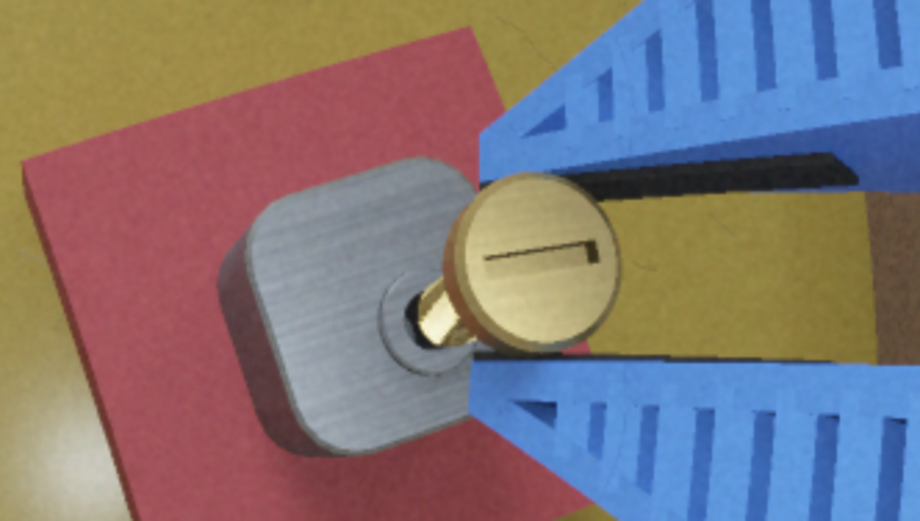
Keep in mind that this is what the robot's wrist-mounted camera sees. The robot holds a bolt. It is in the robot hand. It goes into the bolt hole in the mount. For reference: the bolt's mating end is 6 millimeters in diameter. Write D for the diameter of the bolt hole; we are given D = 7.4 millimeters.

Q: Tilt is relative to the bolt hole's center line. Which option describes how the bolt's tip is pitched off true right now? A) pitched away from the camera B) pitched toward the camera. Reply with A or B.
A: A
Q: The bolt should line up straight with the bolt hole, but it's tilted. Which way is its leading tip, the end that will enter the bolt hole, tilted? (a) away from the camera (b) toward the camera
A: a
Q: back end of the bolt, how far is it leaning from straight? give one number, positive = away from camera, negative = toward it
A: -8°
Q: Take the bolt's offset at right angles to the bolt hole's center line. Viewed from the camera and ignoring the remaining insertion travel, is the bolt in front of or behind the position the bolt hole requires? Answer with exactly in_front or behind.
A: in_front
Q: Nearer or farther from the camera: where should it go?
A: farther
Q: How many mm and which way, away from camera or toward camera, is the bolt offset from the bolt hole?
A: 12.4 mm toward the camera.
